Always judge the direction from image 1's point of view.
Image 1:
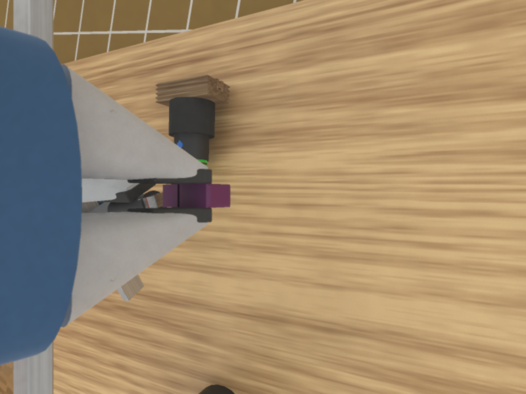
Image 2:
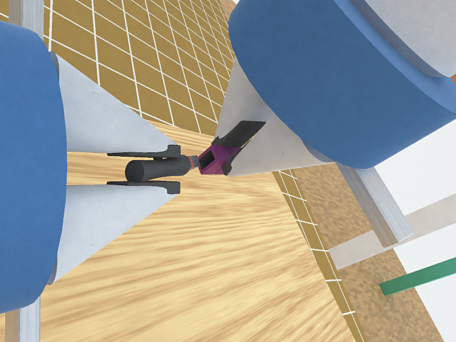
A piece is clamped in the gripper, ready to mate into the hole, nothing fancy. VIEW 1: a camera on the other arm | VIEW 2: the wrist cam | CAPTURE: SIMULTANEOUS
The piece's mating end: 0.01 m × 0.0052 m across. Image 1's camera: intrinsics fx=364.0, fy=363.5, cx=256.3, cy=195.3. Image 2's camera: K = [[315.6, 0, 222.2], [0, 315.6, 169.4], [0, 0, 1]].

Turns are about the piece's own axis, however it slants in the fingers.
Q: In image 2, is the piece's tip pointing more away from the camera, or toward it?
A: Away
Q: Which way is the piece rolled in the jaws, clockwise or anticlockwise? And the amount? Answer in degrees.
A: Clockwise, 17°
